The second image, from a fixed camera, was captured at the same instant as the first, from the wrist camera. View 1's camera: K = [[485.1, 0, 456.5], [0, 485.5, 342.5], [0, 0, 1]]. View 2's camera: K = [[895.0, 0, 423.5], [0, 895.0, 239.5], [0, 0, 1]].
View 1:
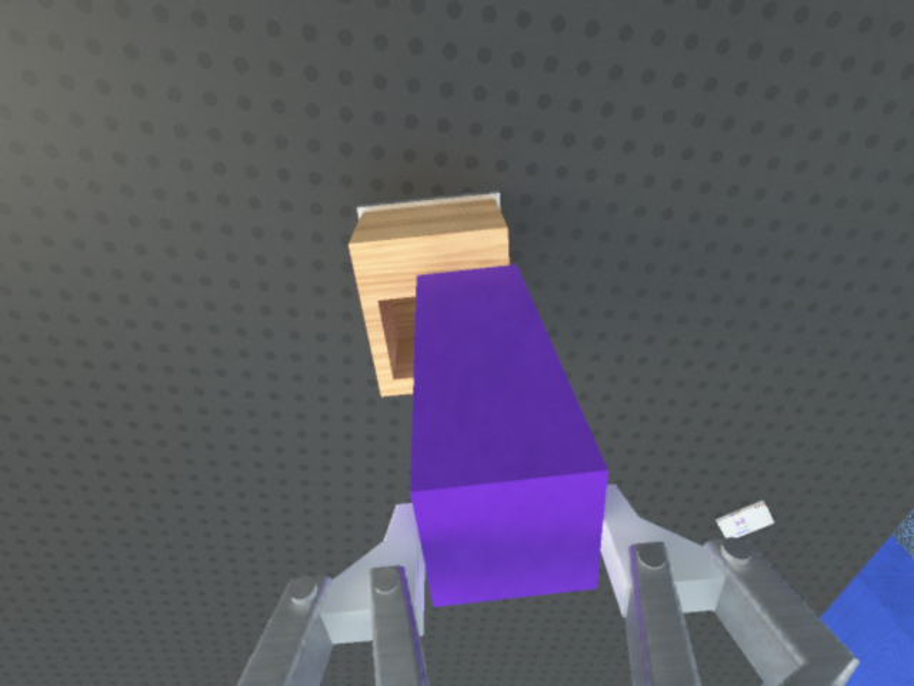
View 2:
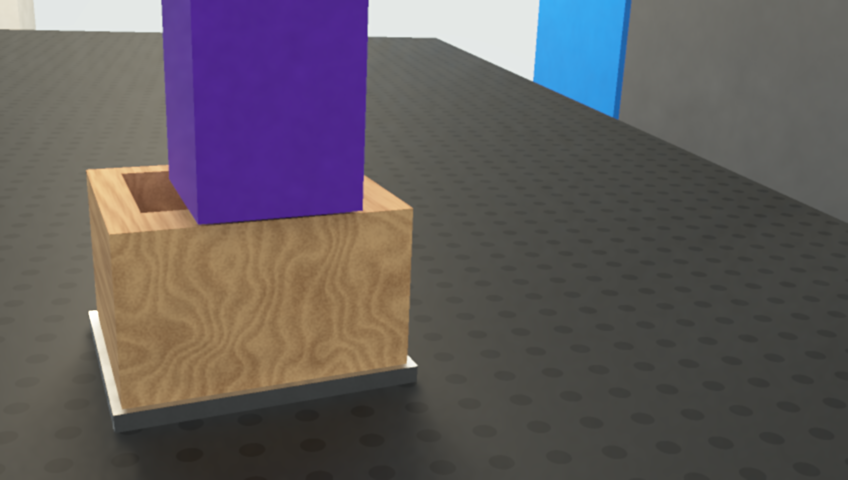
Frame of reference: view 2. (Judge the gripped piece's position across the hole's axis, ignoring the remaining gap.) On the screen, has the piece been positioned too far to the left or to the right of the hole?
It has been positioned too far to the right.
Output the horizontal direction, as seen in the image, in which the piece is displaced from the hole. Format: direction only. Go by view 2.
right
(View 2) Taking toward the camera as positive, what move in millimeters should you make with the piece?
-13.6 mm
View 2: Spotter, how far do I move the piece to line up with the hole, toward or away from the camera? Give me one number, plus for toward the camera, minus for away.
-13.6 mm
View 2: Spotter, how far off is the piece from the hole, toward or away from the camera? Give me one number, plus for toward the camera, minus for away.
+13.6 mm
